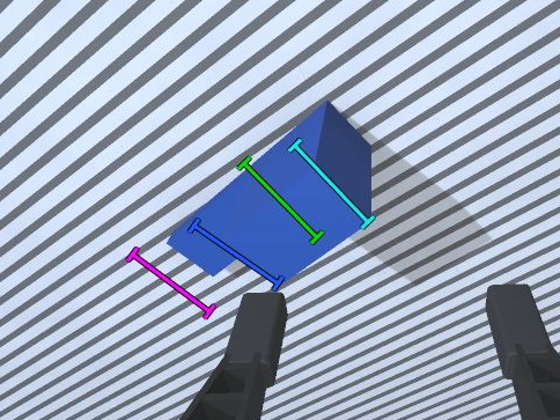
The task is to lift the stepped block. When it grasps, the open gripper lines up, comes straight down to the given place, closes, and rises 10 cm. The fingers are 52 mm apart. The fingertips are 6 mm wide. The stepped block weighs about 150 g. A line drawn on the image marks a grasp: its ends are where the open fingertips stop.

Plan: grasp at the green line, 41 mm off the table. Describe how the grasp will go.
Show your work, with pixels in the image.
Open fingertips: (244, 163) and (316, 237)
Way in: clear.
The fingers overlap it by 29 mm from their tips.
Width at the pads: 34 mm
Once gripped, the pads press on it about 5° from head-on.
Weight: about 150 g
Center of mass: (290, 195), 0 mm horizontally from the middle of where it's gripped
The pads can hold that.
Answer: It's held firmly, and lifts cleanly.
